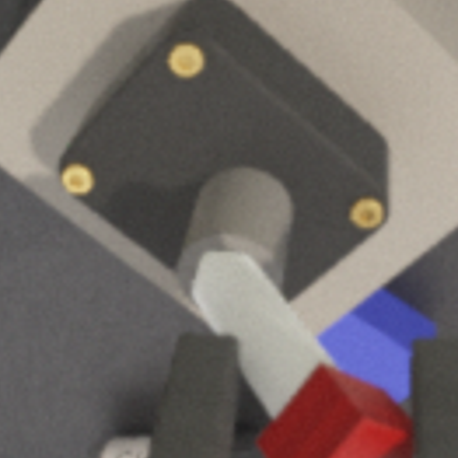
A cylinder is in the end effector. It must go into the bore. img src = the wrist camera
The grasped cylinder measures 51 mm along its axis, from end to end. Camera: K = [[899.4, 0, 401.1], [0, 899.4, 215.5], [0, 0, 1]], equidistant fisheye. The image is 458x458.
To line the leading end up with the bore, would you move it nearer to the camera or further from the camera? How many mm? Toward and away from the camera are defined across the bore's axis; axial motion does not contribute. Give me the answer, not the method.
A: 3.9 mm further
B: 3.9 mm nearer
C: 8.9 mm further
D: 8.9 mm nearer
C
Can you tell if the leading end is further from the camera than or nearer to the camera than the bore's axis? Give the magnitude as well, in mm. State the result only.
Nearer, 8.9 mm
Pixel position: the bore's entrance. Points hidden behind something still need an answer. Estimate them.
(229, 278)
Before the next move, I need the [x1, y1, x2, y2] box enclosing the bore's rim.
[194, 249, 264, 306]
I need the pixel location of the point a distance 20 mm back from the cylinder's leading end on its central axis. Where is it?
(260, 331)
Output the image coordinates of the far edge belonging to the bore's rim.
(222, 305)
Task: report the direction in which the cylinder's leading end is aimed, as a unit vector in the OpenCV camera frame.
[-0.52, -0.48, 0.71]
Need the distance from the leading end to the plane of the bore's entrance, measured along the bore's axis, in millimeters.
7.9 mm
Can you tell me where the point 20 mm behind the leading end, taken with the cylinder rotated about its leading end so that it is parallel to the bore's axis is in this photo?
(190, 341)
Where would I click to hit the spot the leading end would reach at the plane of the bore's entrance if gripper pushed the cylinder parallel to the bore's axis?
(217, 233)
